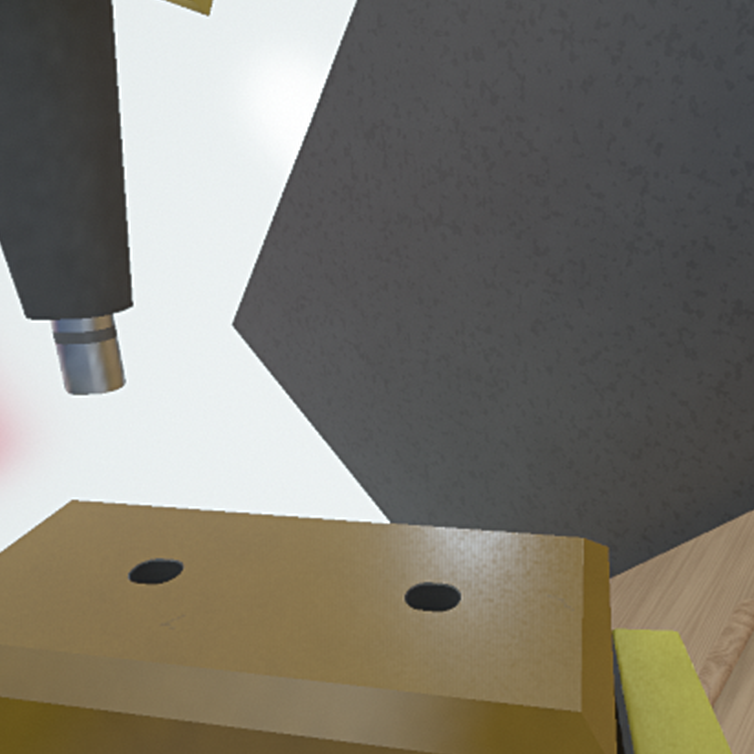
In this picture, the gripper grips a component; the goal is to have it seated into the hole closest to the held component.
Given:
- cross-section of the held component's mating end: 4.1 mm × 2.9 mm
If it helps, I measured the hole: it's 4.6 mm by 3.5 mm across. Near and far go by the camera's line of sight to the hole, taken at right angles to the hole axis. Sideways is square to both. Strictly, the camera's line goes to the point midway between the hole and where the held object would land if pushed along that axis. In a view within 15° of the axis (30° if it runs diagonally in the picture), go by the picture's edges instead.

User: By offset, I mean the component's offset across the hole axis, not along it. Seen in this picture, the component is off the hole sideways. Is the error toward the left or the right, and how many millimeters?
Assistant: Toward the left, 2 mm

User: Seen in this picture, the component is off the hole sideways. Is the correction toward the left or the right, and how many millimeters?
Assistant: Toward the right, 2 mm

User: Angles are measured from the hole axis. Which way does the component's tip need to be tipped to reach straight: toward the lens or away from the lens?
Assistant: Away from the lens, by 2°.

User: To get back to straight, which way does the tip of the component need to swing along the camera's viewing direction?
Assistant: Away from the camera

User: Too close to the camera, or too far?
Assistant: Too close.

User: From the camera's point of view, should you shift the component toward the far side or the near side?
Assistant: The far side
